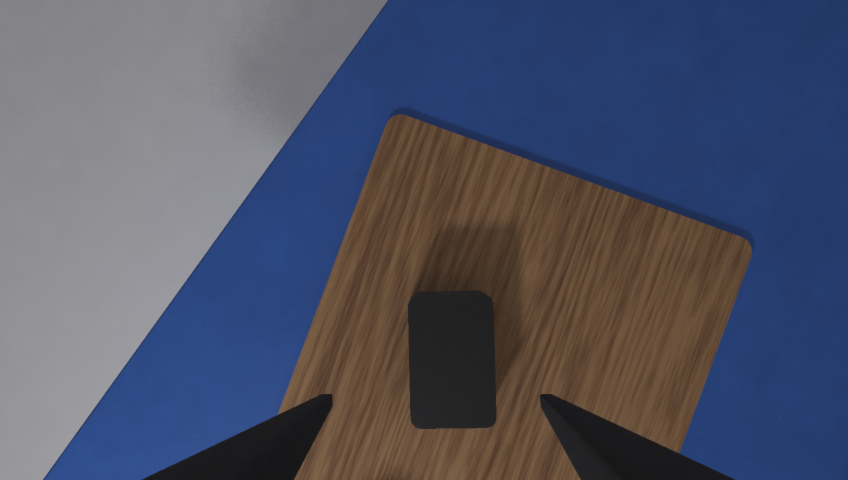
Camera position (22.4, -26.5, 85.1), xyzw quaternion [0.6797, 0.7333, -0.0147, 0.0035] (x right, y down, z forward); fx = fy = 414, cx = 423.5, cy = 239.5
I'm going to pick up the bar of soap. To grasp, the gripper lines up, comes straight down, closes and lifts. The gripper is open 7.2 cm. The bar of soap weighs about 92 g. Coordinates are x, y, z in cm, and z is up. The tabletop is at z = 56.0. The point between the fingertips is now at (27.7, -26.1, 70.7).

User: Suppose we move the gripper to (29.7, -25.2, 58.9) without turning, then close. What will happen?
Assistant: The fingers miss it, and close on air.

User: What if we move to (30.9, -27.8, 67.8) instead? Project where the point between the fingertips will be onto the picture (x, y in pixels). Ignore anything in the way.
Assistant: (387, 446)

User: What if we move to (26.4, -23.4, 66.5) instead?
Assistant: (498, 341)
